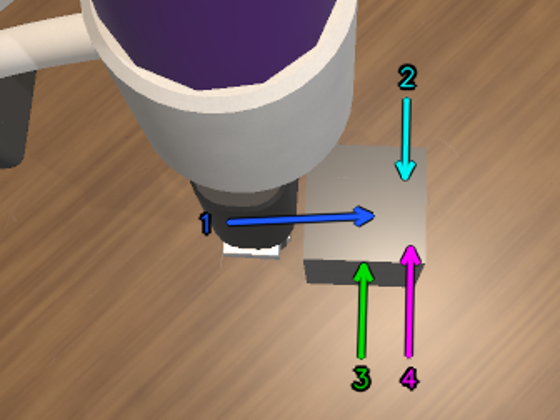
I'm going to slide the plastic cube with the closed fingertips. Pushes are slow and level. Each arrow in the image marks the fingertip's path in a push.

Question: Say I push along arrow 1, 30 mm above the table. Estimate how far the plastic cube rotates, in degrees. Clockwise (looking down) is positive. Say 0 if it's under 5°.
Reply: 0

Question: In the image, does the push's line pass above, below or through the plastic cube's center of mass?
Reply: Through it

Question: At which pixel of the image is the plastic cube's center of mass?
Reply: (363, 218)

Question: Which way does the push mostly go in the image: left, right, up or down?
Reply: right

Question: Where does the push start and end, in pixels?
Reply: From (229, 222) to (370, 215)
